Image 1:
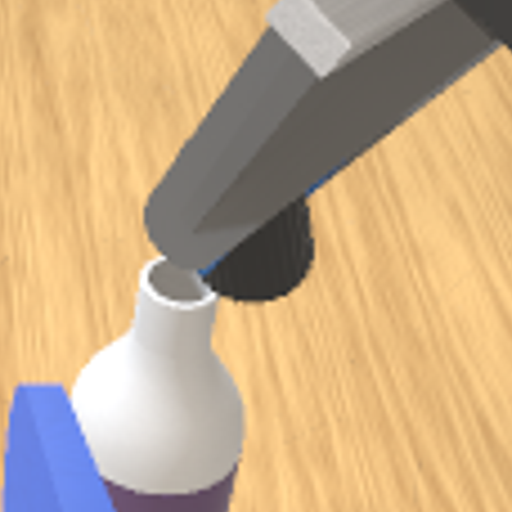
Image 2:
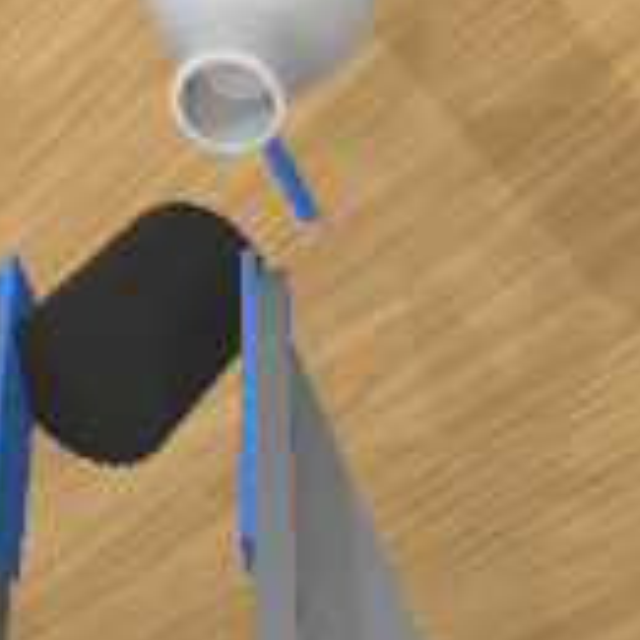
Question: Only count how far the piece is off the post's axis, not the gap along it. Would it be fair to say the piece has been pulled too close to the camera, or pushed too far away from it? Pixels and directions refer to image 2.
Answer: pushed
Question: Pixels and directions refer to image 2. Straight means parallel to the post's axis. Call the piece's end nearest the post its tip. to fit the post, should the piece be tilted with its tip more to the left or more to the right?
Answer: left
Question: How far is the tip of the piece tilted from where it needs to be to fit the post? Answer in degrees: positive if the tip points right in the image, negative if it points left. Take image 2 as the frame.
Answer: +20°
